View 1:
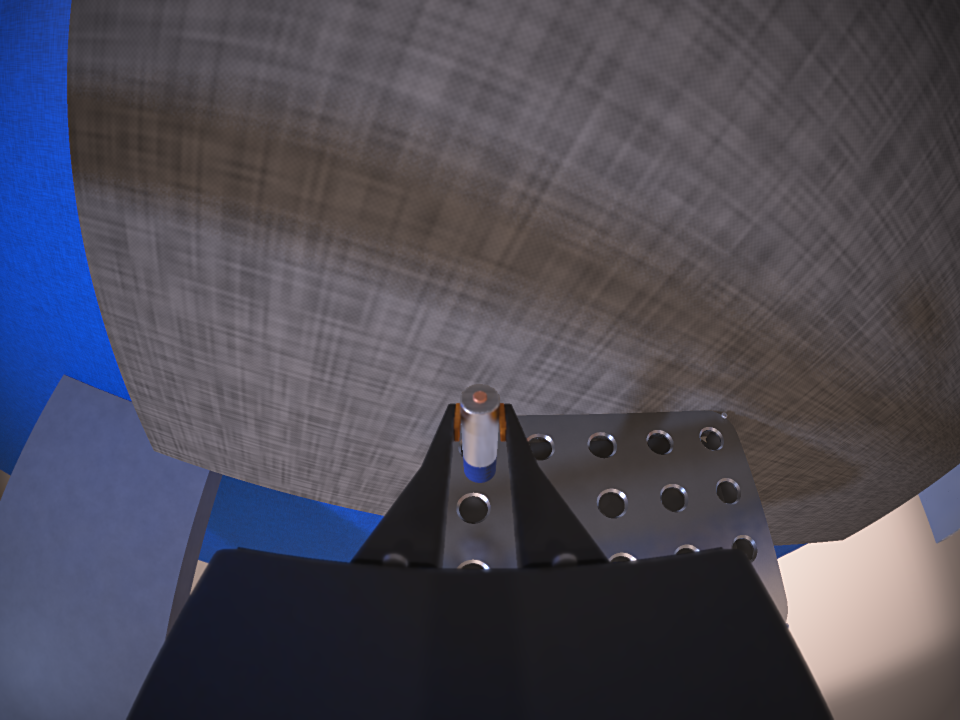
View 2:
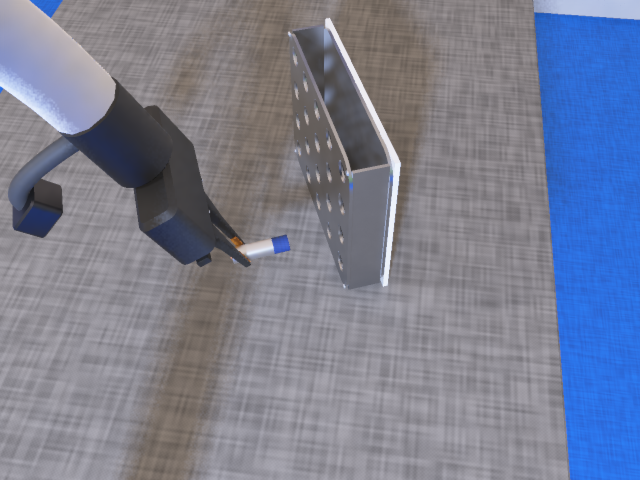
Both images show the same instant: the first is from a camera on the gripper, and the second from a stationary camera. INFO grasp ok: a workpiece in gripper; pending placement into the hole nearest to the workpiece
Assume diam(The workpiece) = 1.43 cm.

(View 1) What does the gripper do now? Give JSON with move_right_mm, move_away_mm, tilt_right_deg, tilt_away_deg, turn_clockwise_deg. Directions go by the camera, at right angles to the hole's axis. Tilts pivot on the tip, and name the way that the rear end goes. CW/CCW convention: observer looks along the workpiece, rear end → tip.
{"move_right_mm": -3.5, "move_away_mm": 0.3, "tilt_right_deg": 0, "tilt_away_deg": -2, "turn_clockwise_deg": 0}
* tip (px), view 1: [479, 469]
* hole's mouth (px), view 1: [473, 508]
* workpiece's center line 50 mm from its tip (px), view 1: [480, 398]
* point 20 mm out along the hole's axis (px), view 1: [472, 492]
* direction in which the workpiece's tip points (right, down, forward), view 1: [0.00, 0.70, 0.71]
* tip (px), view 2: [288, 242]
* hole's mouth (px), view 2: [340, 234]
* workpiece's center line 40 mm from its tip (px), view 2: [243, 253]
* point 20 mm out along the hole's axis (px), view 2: [318, 239]
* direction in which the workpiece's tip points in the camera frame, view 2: [0.96, -0.23, 0.13]
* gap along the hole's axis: 4.59 cm
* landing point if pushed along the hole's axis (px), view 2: [339, 231]
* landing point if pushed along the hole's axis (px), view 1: [479, 508]
